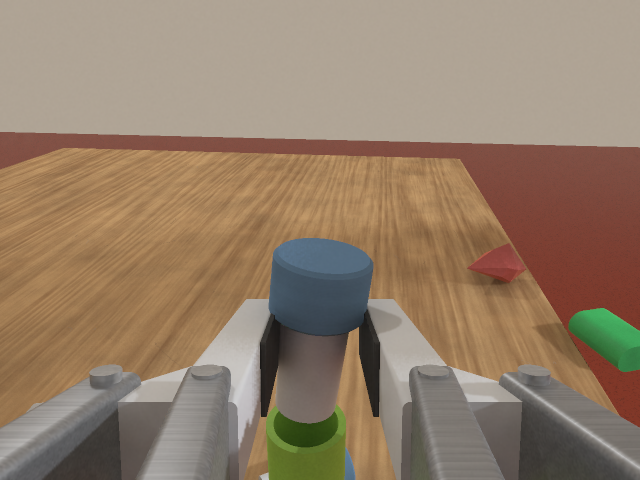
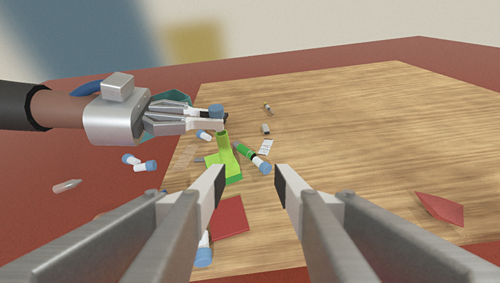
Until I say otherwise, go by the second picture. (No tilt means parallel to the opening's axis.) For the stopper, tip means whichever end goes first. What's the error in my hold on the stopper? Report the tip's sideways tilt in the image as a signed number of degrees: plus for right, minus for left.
-2°

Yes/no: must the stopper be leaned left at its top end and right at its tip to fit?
yes

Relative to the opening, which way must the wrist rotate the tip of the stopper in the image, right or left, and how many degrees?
Right, 2 degrees

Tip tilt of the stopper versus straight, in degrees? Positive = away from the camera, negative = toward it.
+7°

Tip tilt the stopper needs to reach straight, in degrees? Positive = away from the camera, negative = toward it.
-7°

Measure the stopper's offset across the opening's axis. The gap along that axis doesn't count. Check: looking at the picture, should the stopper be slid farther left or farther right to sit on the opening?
Farther right
